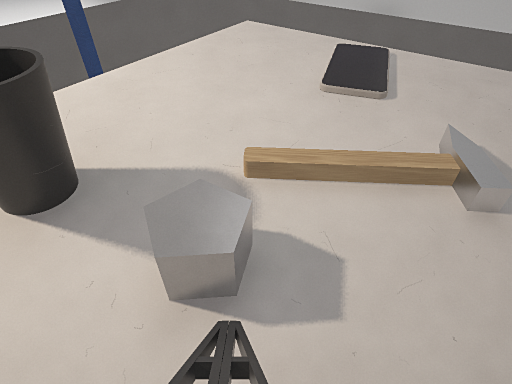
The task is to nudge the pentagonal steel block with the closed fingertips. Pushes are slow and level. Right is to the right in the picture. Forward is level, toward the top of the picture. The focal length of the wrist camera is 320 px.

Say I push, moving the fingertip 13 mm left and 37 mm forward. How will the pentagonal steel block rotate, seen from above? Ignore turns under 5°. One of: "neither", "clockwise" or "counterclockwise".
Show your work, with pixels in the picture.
The push goes from [229, 325] to [206, 249].
In the picture, it goes mostly up.
The center of mass is at [201, 239]. Projected to the push's height, it's at [198, 223].
The push's line passes through the center of mass.
Pushing up, through the center of mass, slides it with almost no turn.
Answer: neither
